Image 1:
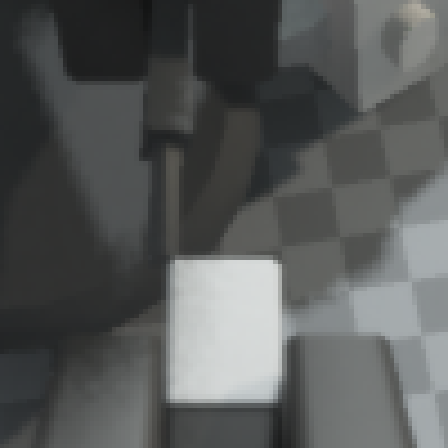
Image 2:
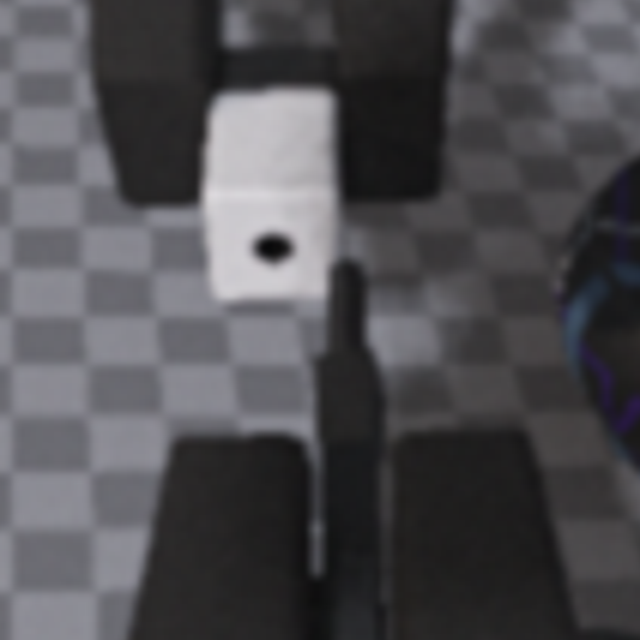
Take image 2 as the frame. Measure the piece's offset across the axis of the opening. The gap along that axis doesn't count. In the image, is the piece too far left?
No
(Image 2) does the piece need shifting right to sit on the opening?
no
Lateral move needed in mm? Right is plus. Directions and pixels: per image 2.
-6.3 mm
